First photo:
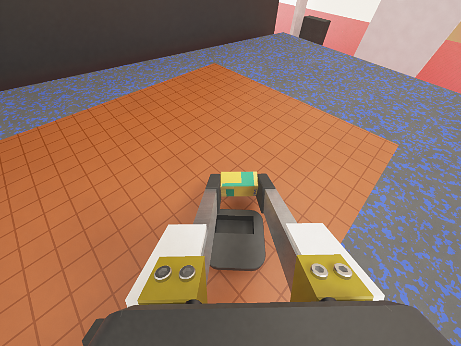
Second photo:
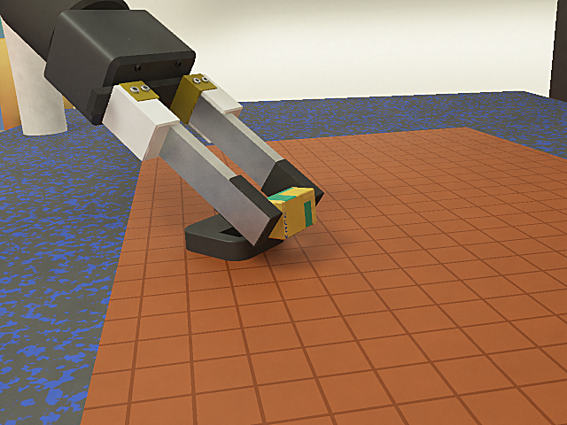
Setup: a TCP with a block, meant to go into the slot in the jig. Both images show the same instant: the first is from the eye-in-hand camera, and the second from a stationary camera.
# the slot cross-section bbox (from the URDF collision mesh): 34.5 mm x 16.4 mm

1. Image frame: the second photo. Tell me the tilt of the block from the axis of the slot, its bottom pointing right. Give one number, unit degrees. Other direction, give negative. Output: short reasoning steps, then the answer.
Bottom at [290, 230]
20 mm back along its center line: [287, 196]
If it were straight, that would be at [288, 196]
The difference has a component of 1.8 px left
At about 1.78 px/mm, that's 1.8 / 1.78 = 1.0 mm
Its top leans asin(1.0 / 20) = 3° that way, so its bottom points right
Final answer: 3

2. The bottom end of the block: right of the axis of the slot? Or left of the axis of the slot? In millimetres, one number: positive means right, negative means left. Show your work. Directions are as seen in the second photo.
Bottom at [290, 230], slot at [248, 226]
Gap along the axis ≈ 4.5 mm
Pushed straight in, it lands at [290, 237]
Its miss has a component of 41.9 px right
Scale that way ≈ 1.69 px/mm
Offset = 41.9 / 1.69 = 24.8 mm
Final answer: 24.8

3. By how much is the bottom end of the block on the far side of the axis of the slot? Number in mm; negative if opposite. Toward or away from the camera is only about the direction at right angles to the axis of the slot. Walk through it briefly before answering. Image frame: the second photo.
The second photo: bottom at [290, 230], slot at [248, 226]
The first photo: bottom at [238, 189], slot at [234, 224]
Let g be the gap along the axis, d the offset away from the second photo's camera, and s the offset to the right in the second photo
s ≈ 24.8 mm
In the second photo it looks -3.4 mm out along the axis: 0.95 g + 0.32 d - 0.01 s = -3.4
In the first photo it looks 2.6 mm across the axis (right is positive): -0.78 d - 0.63 s = 2.6
Solving: g = 4.6 mm, d = -23.4 mm
Final answer: -23.4

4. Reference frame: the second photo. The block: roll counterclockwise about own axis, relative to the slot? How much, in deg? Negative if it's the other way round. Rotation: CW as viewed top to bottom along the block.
3
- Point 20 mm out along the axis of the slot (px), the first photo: [235, 215]
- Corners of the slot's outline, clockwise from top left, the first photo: [216, 214], [253, 216], [254, 234], [214, 232]
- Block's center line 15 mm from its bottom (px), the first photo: [238, 181]
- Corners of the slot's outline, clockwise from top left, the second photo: [218, 232], [255, 217], [275, 221], [239, 237]
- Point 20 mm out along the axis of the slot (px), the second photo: [246, 195]
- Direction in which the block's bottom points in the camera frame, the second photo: [0.09, 0.96, 0.25]
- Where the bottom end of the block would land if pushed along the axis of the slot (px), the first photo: [238, 191]

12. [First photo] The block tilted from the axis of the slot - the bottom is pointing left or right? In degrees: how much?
0°
